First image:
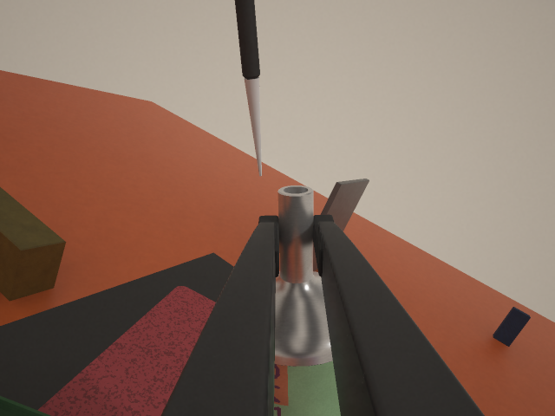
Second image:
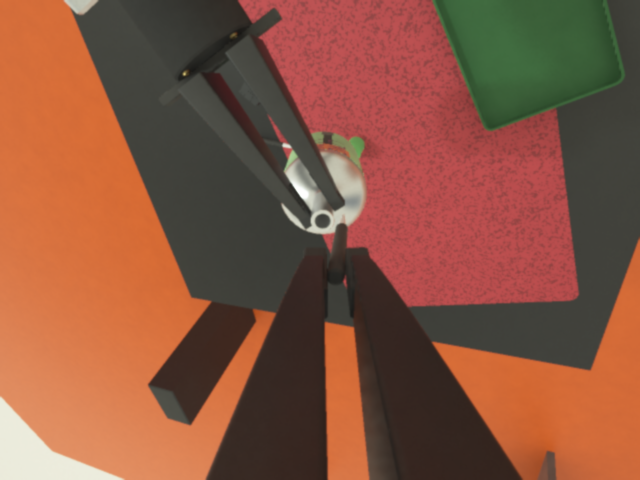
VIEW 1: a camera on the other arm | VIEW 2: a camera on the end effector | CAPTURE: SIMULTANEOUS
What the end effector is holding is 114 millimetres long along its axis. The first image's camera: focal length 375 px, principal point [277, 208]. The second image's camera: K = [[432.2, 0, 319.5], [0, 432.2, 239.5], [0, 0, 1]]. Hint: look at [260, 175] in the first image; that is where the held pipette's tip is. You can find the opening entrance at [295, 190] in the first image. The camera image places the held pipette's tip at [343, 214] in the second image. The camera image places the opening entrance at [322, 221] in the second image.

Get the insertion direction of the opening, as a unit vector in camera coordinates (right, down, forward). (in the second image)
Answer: [0.01, -0.40, 0.92]
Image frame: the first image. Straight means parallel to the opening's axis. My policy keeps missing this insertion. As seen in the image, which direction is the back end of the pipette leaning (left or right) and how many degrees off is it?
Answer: Left, 2 degrees
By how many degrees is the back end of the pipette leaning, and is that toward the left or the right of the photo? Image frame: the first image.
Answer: 2°, toward the left.
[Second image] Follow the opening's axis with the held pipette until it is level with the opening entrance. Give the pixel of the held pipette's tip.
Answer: [343, 211]
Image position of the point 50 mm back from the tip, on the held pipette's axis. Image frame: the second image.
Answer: [341, 234]
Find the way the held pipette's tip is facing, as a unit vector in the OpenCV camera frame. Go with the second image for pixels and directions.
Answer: [0.08, -0.24, 0.97]
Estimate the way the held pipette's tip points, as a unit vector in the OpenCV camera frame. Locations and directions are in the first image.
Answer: [0.06, 0.87, 0.48]
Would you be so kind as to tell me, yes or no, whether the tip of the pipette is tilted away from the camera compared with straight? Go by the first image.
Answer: Yes
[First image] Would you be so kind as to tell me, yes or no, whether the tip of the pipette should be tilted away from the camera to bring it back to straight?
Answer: No
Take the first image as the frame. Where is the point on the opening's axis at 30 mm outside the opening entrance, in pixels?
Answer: [294, 113]
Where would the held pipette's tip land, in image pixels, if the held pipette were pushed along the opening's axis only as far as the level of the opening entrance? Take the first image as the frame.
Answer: [261, 189]
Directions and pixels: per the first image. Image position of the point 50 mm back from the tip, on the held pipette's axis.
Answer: [248, 39]
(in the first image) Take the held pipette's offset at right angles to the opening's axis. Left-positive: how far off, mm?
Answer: 14 mm
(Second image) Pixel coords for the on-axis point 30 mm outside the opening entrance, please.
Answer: [322, 240]
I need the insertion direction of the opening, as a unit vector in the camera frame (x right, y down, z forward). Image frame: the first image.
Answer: [0.02, 0.94, 0.33]
